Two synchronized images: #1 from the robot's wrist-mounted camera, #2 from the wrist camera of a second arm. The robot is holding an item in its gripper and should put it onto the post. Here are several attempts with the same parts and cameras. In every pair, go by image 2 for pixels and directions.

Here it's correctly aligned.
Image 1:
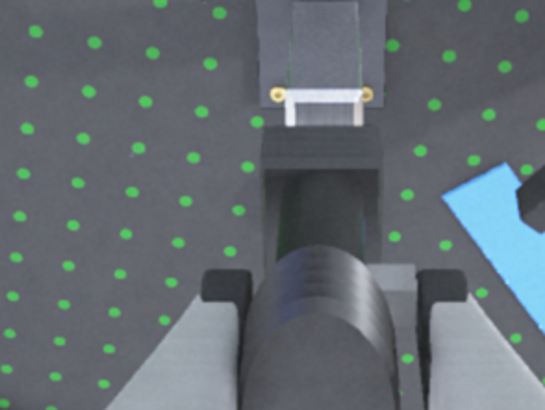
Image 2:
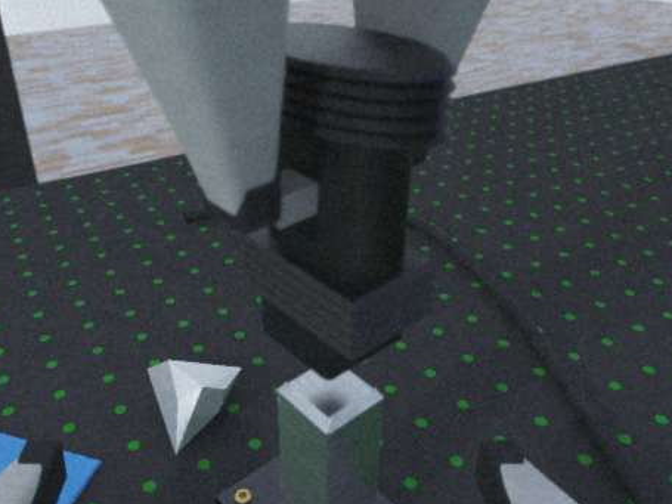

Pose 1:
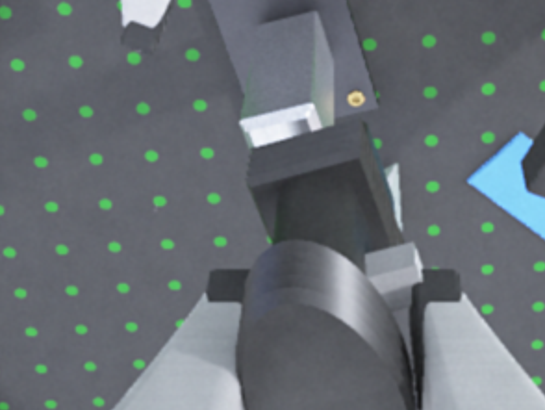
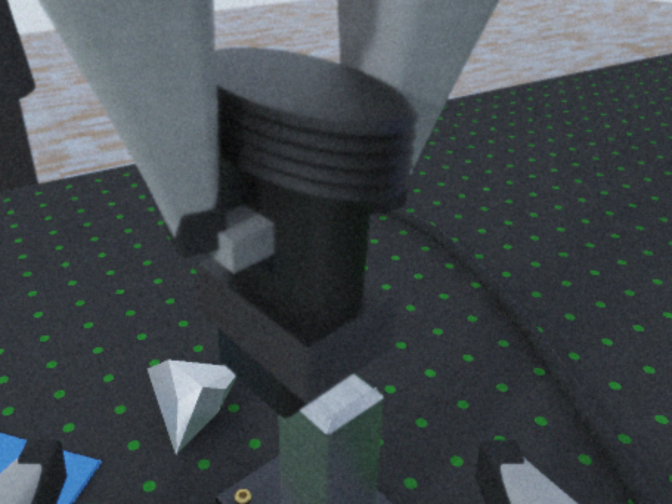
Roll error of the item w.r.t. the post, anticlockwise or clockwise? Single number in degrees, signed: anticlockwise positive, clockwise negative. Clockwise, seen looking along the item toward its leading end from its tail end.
+2

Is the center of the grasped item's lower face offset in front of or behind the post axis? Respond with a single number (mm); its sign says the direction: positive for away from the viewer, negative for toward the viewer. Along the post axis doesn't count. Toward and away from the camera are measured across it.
-6

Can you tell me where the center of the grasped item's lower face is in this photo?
[289, 363]

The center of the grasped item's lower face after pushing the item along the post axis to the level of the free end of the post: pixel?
[290, 404]
